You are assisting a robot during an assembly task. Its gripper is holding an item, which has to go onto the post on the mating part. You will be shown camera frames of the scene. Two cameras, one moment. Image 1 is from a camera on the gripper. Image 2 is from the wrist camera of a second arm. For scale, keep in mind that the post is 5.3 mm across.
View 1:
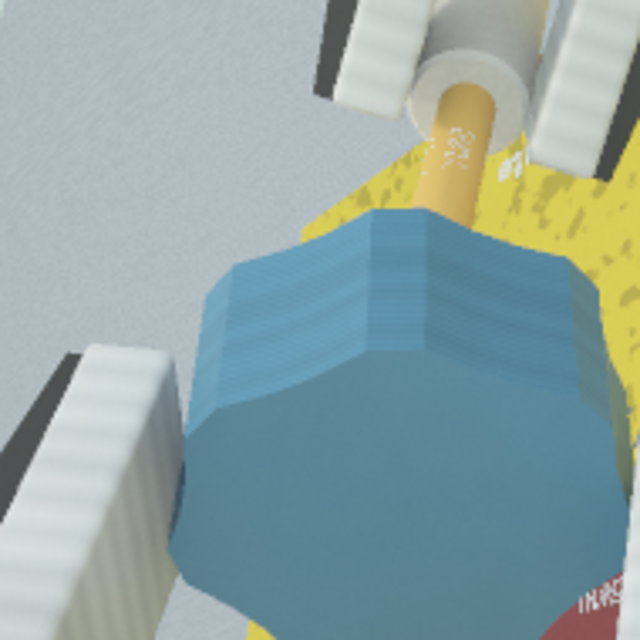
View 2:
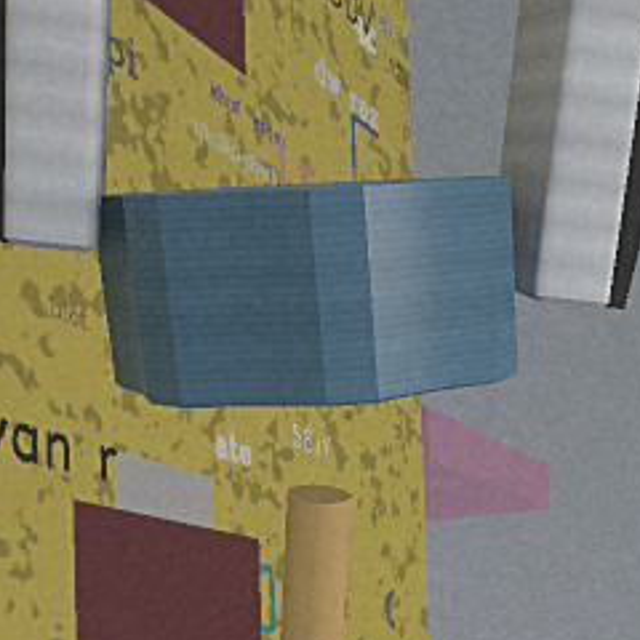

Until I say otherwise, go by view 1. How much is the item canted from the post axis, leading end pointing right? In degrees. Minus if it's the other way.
-8
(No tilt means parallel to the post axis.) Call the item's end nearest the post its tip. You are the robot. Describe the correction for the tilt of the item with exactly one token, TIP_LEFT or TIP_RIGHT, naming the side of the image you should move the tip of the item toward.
TIP_RIGHT
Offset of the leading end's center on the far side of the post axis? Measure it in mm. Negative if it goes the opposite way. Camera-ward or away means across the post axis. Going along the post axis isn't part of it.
2
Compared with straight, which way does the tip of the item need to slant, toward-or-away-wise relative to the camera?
Away from the camera
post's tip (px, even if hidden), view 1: [426, 283]
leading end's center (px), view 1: [408, 377]
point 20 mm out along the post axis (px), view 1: [387, 450]
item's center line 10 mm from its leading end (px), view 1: [407, 474]
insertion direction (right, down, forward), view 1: [0.04, -0.59, 0.81]
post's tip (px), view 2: [319, 493]
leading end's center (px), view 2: [323, 374]
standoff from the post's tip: 10 mm
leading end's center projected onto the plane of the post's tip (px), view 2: [317, 487]
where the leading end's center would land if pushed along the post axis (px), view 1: [426, 302]
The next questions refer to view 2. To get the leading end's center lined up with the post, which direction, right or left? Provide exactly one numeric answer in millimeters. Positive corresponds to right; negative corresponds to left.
0
